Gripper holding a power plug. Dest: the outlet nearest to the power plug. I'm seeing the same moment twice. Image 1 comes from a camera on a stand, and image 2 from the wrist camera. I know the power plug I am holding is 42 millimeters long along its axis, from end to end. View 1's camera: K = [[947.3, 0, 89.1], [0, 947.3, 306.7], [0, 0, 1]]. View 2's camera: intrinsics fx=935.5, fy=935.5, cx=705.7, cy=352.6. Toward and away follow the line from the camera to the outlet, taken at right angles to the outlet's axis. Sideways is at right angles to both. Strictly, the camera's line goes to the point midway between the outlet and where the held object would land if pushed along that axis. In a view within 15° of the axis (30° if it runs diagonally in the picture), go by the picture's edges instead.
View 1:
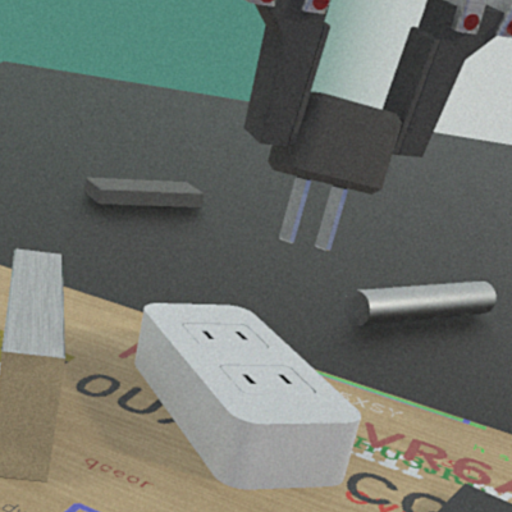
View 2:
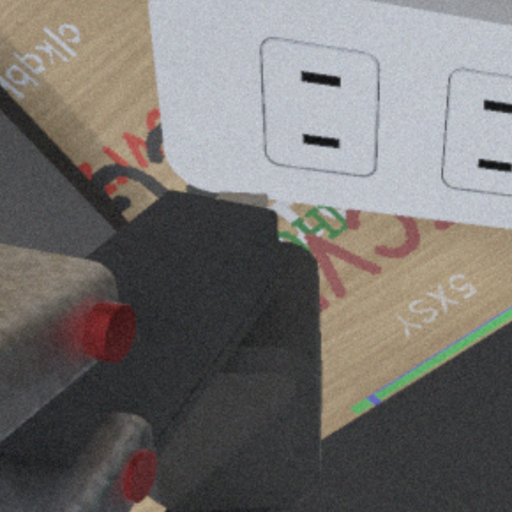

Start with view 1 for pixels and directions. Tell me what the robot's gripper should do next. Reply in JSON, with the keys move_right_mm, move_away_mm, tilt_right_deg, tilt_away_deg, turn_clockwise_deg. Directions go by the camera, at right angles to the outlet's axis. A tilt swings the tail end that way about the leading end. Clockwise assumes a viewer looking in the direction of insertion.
{"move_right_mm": -1.8, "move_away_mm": 2.7, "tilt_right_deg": -3, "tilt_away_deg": -11, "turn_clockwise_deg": 0}
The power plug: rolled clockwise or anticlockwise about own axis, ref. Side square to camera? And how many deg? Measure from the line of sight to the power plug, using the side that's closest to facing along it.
anticlockwise, 32°
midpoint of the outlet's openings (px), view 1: (267, 379)
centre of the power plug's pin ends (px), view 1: (304, 245)
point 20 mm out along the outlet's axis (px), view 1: (280, 321)
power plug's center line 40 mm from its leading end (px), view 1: (342, 110)
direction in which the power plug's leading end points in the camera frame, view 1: [-0.23, 0.95, 0.18]
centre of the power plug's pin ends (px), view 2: (247, 228)
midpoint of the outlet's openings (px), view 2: (321, 110)
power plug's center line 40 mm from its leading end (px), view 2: (227, 431)
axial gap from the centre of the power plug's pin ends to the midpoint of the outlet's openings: 46 mm
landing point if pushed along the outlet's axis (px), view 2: (303, 108)
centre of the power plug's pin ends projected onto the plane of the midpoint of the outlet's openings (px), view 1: (271, 383)
